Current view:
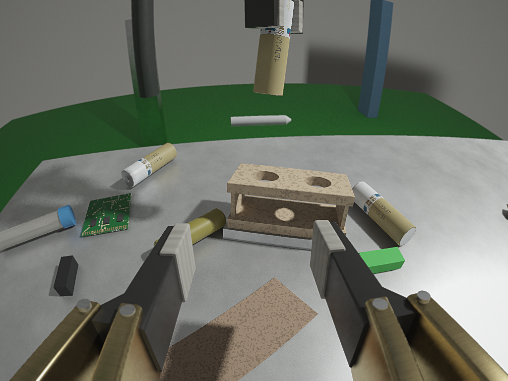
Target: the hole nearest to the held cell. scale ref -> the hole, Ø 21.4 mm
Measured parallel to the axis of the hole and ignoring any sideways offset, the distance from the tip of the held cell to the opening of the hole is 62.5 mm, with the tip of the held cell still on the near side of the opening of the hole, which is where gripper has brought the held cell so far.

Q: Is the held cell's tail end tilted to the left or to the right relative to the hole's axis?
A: right
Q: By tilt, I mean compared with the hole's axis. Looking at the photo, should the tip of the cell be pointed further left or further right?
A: It should be pointed further right.
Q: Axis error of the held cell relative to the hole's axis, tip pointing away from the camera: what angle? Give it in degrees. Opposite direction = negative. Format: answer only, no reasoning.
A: -3
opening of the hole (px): (265, 176)
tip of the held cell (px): (267, 93)
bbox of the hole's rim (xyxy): [251, 171, 279, 181]
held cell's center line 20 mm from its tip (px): (271, 66)
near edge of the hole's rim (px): (264, 181)
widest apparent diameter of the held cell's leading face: 29 px
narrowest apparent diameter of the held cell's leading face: 1 px
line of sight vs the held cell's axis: 88°
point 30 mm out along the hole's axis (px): (267, 138)
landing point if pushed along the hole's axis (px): (263, 175)
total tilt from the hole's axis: 5°
